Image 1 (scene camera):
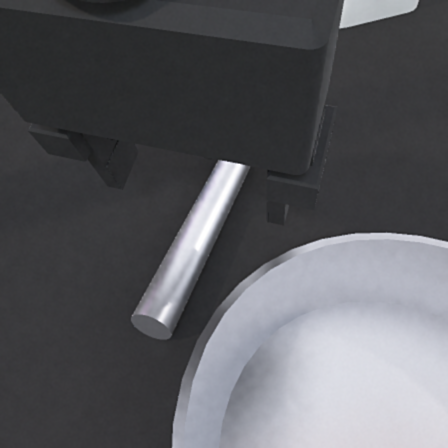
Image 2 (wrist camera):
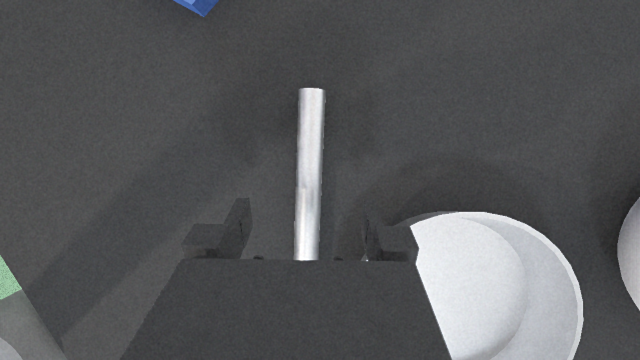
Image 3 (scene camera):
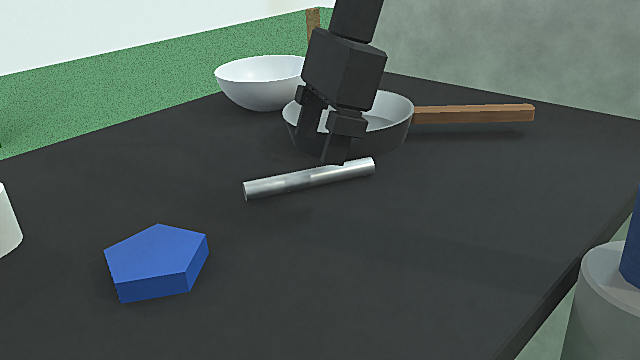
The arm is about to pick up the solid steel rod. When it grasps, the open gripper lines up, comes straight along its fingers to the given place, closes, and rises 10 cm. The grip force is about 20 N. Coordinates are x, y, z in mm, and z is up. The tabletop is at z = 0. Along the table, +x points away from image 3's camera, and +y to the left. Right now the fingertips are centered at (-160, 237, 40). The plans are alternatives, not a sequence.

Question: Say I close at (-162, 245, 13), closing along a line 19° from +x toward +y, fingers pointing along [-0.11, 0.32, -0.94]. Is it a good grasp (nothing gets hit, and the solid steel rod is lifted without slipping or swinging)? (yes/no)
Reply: yes

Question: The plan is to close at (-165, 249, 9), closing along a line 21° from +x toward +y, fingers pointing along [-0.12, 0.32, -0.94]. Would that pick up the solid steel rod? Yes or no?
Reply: Yes

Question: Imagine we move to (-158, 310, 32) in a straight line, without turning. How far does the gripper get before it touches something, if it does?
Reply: All the way

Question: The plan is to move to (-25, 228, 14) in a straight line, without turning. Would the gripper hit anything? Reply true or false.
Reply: true
